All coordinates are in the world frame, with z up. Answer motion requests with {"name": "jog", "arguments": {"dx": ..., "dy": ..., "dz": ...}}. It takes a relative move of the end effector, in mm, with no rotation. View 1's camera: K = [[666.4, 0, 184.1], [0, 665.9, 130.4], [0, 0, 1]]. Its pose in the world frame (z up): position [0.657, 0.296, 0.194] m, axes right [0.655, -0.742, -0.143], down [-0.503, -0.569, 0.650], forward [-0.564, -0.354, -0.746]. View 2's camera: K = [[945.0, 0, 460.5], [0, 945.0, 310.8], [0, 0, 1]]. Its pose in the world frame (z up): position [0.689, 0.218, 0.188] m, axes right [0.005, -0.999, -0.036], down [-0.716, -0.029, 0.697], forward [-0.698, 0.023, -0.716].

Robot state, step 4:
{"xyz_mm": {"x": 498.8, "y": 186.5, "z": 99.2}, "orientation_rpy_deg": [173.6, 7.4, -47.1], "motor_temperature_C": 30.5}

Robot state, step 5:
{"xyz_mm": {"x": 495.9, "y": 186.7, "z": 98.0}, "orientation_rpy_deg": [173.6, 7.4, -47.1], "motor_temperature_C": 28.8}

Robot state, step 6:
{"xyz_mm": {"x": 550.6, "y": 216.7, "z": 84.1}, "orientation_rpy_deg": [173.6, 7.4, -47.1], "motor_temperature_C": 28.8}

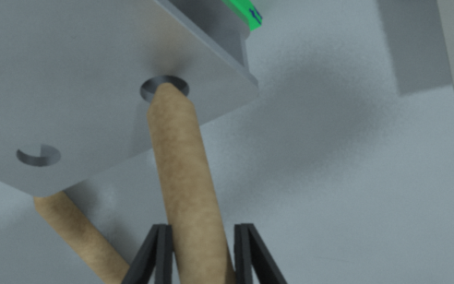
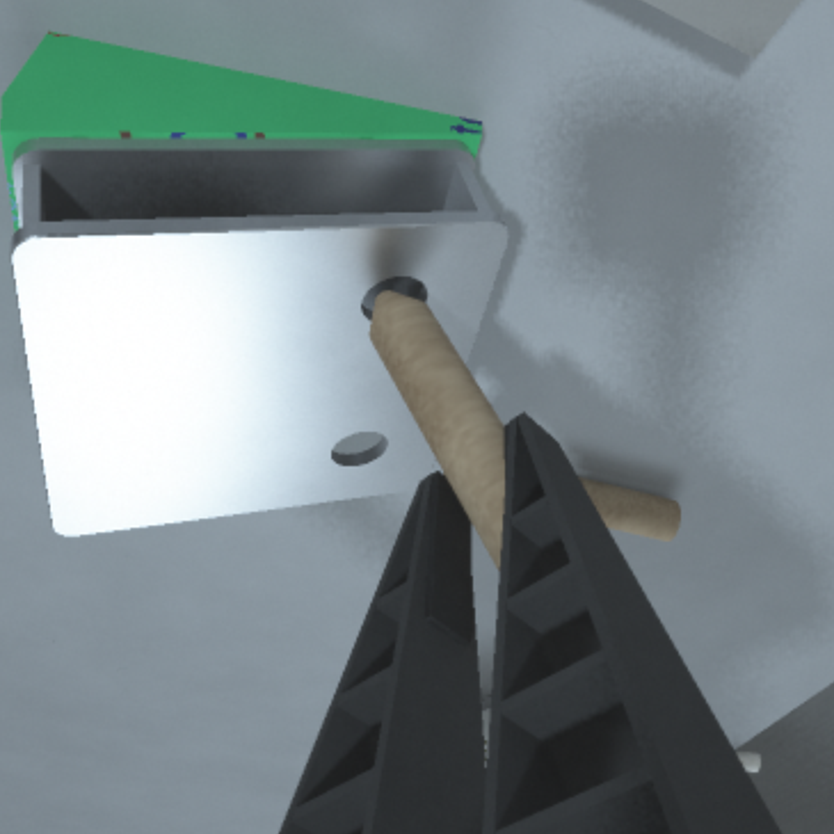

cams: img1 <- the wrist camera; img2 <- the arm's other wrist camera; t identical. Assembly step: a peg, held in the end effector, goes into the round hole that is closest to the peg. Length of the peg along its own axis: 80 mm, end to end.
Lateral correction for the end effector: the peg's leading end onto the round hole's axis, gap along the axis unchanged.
{"name": "jog", "arguments": {"dx": -2.9, "dy": -2.2, "dz": -1.0}}

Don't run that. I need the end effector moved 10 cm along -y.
{"name": "jog", "arguments": {"dx": 0.0, "dy": -100.0, "dz": 0.0}}
